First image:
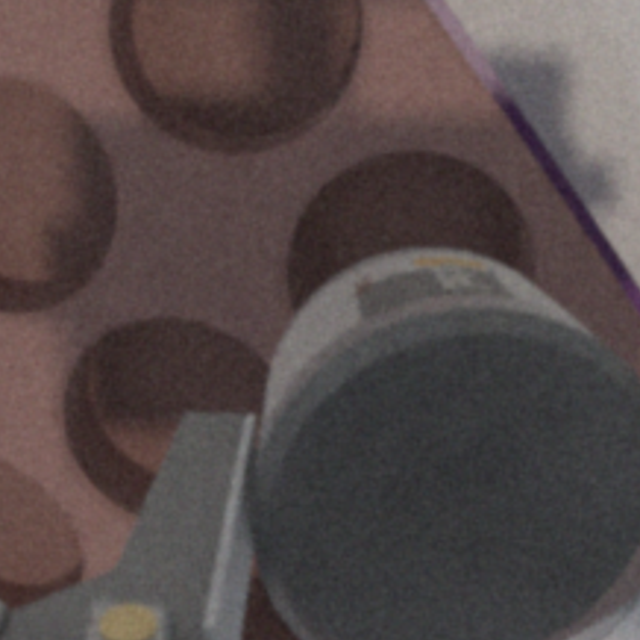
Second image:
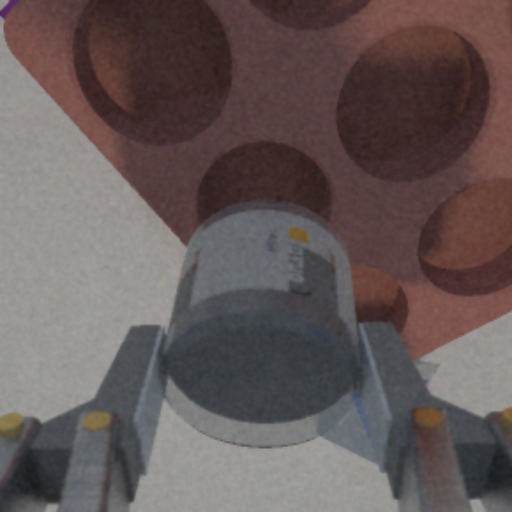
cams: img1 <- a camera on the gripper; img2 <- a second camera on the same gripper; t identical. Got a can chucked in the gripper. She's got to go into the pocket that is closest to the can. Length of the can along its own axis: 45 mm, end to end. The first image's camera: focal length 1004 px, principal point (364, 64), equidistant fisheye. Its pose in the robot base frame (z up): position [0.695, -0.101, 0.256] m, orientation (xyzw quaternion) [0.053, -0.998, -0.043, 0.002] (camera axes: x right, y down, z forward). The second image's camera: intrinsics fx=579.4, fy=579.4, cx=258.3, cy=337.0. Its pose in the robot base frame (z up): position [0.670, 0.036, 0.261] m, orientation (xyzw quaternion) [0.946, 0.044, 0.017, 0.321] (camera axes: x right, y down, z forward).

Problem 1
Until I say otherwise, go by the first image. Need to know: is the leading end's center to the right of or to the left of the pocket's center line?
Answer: left

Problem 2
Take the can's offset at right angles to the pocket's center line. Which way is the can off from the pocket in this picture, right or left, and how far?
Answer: Left, 0.9 mm

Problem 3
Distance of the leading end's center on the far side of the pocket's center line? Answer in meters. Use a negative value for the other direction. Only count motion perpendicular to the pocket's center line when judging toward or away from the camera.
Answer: 0.0045

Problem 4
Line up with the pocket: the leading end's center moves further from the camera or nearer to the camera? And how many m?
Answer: nearer, 0.0045 m

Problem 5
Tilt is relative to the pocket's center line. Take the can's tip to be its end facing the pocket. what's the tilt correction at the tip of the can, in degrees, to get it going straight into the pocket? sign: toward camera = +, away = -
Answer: +6.4°

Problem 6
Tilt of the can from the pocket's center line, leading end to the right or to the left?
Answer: left

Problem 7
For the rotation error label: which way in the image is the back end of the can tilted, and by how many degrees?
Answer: Right, 3.9°

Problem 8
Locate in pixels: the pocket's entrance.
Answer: (412, 276)

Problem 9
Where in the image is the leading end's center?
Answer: (424, 398)

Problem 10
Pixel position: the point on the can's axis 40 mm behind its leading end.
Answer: (466, 508)

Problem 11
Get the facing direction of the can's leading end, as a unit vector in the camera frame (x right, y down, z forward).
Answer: [-0.05, 0.03, 1.00]

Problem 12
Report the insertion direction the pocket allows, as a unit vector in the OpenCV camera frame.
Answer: [0.00, -0.09, 1.00]

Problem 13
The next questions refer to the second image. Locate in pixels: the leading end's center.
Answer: (266, 267)

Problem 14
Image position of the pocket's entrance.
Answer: (264, 211)

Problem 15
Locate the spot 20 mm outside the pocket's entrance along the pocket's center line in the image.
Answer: (265, 239)

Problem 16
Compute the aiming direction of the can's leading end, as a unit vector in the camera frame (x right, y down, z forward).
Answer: [0.05, -0.70, 0.71]

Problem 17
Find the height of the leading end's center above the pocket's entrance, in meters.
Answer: 0.0448 m

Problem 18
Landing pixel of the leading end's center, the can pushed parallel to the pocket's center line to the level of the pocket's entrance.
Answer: (264, 198)

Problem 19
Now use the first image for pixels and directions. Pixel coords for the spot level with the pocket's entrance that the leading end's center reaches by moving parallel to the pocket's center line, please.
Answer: (410, 300)
